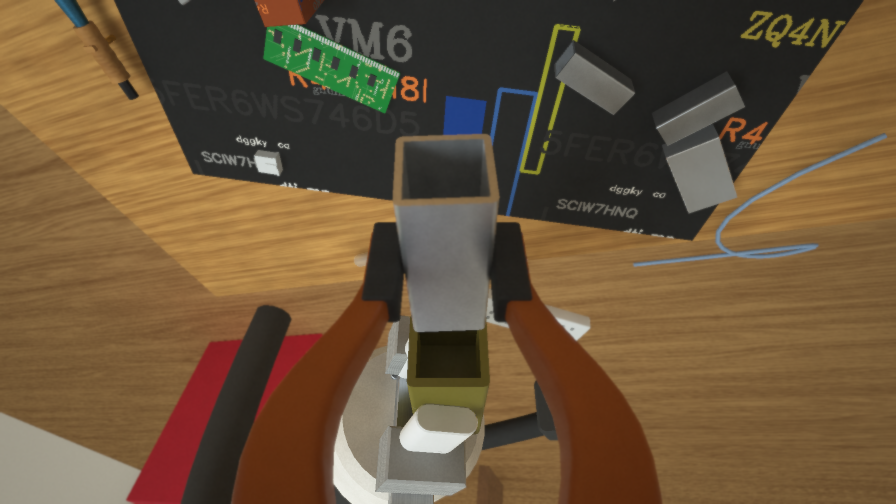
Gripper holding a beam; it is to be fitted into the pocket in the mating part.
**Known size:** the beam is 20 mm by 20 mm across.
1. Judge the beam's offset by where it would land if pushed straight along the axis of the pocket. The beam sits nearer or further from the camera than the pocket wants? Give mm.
Further, 2.8 mm.

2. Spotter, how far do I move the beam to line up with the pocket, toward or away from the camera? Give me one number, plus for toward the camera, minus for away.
+2.8 mm

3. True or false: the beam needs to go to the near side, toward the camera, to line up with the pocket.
True

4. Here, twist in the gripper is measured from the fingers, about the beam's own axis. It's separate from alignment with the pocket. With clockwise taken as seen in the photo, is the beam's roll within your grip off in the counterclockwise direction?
Yes

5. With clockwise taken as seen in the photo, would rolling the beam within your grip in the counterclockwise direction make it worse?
Yes

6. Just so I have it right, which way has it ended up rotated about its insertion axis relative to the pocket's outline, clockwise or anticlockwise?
Anticlockwise
